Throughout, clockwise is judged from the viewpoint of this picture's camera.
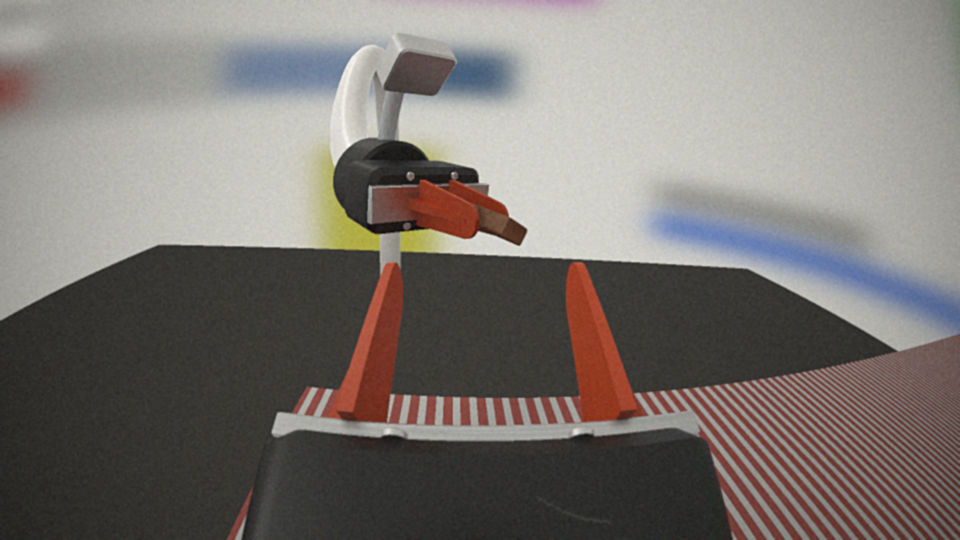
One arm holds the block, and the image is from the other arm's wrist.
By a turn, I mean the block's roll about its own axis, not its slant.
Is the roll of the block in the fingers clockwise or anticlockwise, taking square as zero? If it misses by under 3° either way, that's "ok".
clockwise
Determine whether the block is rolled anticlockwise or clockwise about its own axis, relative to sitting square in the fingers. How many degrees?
27° clockwise
